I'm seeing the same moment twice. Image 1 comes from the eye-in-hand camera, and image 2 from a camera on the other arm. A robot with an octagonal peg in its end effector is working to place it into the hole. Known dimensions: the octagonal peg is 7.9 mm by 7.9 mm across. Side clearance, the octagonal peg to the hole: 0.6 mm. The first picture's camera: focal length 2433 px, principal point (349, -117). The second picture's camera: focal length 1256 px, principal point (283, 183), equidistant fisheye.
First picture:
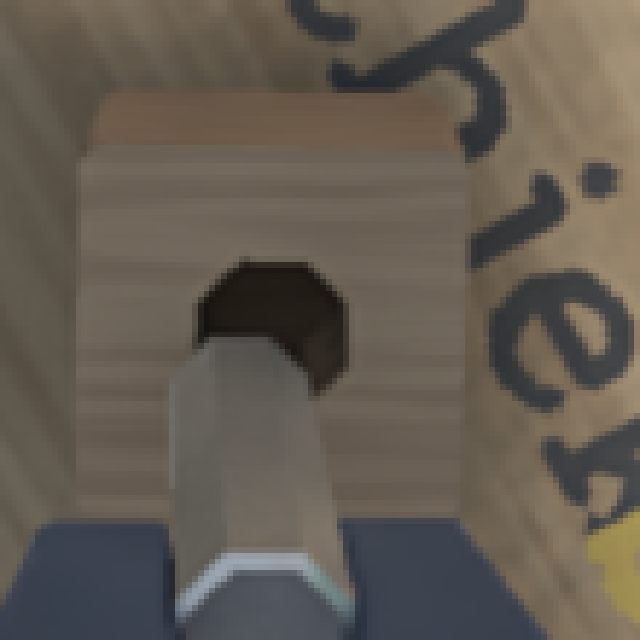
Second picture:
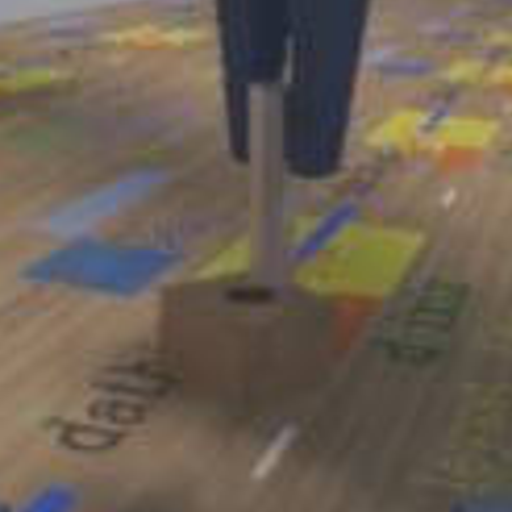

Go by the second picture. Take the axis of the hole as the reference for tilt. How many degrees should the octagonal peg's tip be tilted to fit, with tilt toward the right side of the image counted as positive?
-3°
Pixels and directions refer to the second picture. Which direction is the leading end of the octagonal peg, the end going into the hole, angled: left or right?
right
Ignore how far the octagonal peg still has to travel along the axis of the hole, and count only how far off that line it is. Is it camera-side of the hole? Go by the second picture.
No.
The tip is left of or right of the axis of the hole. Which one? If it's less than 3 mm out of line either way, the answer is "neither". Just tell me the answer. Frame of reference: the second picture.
right
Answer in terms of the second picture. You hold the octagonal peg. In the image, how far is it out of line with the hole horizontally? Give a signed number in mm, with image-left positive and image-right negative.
-3.6 mm
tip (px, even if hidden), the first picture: (238, 401)
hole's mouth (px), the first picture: (271, 336)
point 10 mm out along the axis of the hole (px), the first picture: (271, 393)
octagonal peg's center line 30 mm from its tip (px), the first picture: (259, 601)
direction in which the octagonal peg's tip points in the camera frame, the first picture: [-0.08, -0.10, 0.99]
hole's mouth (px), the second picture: (249, 295)
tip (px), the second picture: (271, 284)
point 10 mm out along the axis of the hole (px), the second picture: (253, 239)
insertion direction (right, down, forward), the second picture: [-0.07, 0.97, 0.23]
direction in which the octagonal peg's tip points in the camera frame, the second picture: [-0.02, 0.97, 0.22]
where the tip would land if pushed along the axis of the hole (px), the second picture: (270, 295)
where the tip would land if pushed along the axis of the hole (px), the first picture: (238, 389)
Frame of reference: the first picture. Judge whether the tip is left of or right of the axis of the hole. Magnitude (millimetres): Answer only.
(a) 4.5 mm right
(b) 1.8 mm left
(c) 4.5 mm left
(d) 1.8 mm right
b
